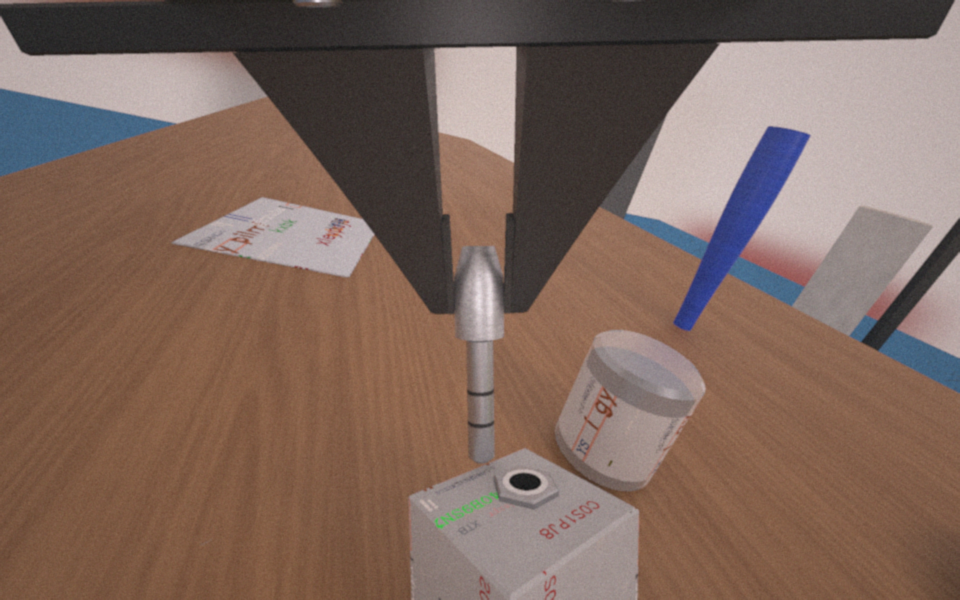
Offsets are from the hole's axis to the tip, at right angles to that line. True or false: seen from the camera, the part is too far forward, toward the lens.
False
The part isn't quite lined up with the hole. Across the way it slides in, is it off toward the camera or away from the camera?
away
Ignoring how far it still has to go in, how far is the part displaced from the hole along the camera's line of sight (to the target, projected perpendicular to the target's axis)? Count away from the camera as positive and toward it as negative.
+9 mm
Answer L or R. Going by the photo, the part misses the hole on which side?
L
